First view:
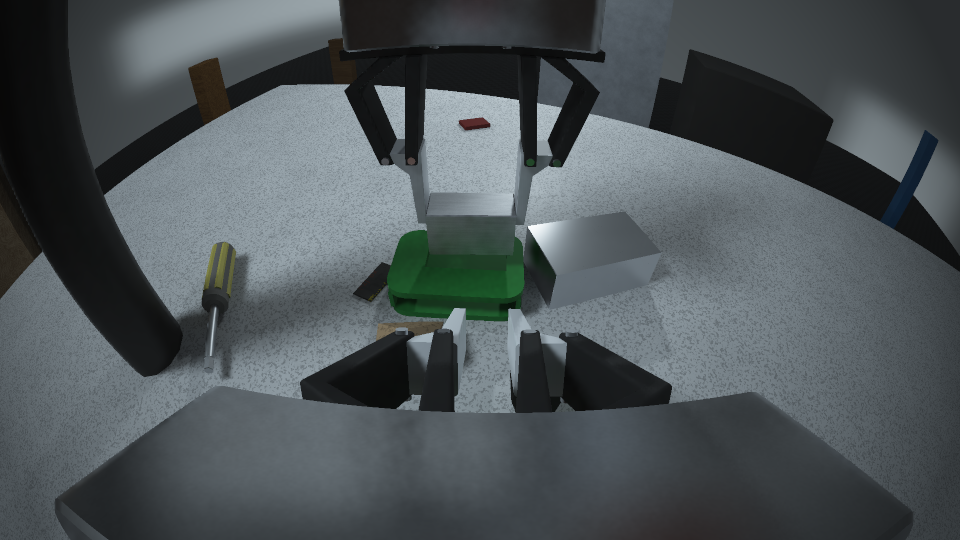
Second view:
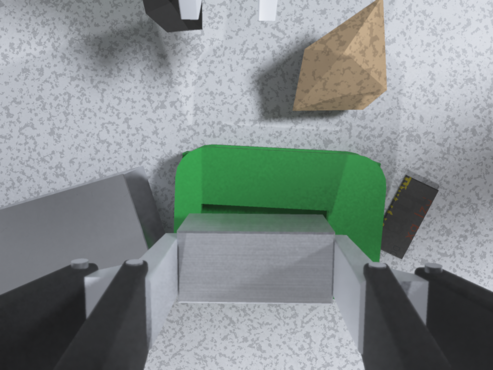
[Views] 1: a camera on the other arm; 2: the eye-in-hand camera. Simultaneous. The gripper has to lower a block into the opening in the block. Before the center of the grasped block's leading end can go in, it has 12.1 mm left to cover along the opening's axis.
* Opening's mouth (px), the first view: [466, 255]
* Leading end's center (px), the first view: [471, 242]
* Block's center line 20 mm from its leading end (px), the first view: [471, 219]
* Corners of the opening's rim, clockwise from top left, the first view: [430, 241], [506, 244], [506, 270], [424, 266]
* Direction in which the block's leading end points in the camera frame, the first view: [-0.01, 0.71, 0.70]
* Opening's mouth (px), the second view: [263, 237]
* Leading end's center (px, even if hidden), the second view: [255, 244]
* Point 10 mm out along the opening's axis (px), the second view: [263, 243]
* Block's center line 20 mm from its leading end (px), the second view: [255, 258]
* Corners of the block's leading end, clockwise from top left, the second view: [191, 214], [320, 215], [319, 273], [191, 272]
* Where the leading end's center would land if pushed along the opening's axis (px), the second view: [255, 237]
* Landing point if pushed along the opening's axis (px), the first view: [471, 255]
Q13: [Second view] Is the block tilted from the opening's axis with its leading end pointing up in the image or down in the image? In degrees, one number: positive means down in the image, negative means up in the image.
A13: 0
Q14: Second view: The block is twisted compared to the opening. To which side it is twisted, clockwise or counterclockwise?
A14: Counterclockwise
